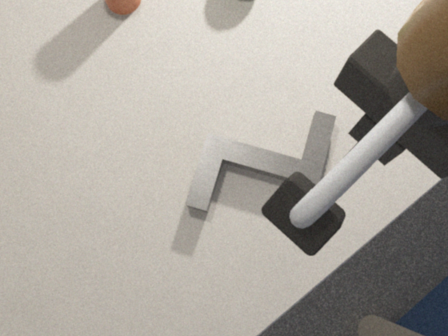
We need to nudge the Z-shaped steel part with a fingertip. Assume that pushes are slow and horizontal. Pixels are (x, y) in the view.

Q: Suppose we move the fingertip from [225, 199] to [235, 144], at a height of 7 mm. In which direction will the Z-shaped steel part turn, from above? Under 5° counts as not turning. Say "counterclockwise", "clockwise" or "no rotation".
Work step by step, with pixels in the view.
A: In the view, it goes mostly up.
The center of mass is at [262, 161].
The push's line passes left of the center of mass.
Pushing up, left of the center of mass, turns it clockwise.
Answer: clockwise
